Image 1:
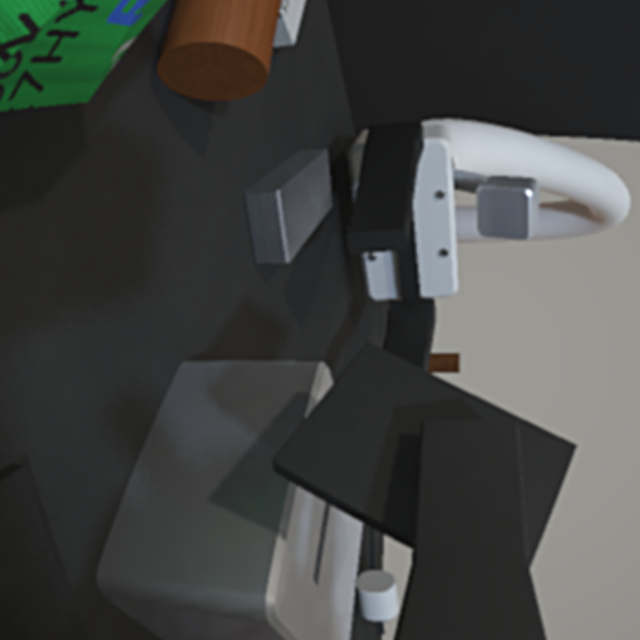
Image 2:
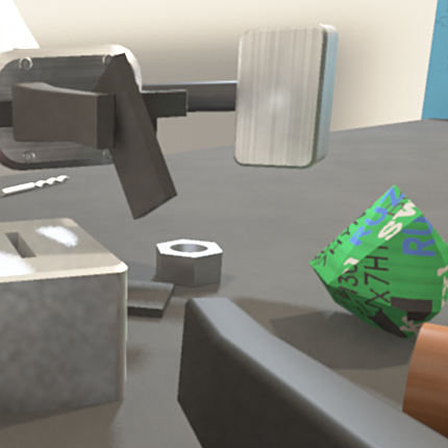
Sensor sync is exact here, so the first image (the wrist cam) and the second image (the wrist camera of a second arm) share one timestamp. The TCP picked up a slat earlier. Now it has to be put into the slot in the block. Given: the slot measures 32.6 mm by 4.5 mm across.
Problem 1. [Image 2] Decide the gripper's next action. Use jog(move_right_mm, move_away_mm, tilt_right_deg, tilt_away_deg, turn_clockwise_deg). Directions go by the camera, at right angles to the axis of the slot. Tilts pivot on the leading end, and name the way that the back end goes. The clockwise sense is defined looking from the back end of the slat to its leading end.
jog(-41.7, -9.6, 19, -19, 1)
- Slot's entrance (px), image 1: x=325, y=521
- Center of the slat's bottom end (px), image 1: x=322, y=402
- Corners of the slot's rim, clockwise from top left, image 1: x=332, y=462, x=336, y=471, x=317, y=586, x=313, y=578
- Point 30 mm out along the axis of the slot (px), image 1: x=448, y=525
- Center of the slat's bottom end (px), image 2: x=154, y=208
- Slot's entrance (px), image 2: x=19, y=244
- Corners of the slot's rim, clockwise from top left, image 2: x=4, y=233, x=17, y=231, x=36, y=257, x=21, y=258
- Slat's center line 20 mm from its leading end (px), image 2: x=132, y=149
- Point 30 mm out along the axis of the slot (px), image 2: x=16, y=146
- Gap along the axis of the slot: 8.4 mm
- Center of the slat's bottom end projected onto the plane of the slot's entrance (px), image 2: x=153, y=234
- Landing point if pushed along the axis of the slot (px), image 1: x=279, y=401
